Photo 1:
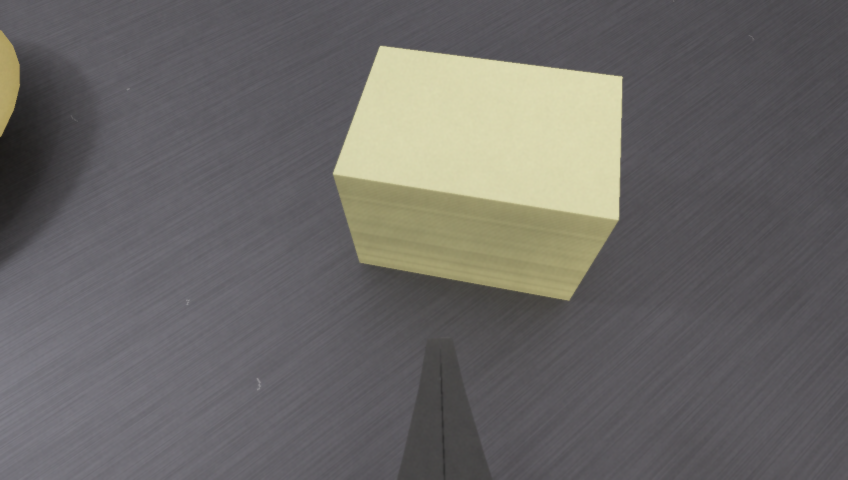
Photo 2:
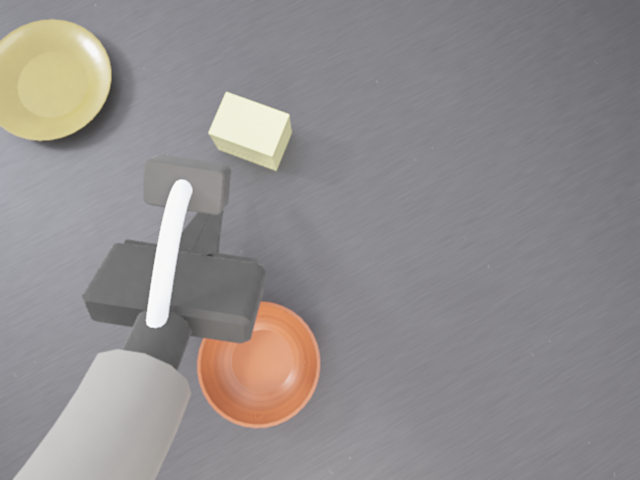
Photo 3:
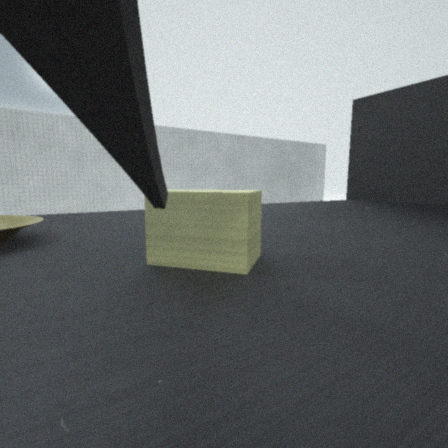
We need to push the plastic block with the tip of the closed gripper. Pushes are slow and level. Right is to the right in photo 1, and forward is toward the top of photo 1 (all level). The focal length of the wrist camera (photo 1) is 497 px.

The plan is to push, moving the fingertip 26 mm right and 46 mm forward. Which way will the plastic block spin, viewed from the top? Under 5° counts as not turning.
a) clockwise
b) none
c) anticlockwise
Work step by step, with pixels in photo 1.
The push goes from [439, 351] to [537, 175].
In photo 1, it goes mostly up.
The center of mass is at [478, 178]. Projected to the push's height, it's at [484, 133].
The push's line passes right of the center of mass.
Pushing up, right of the center of mass, turns it counterclockwise.
Answer: c
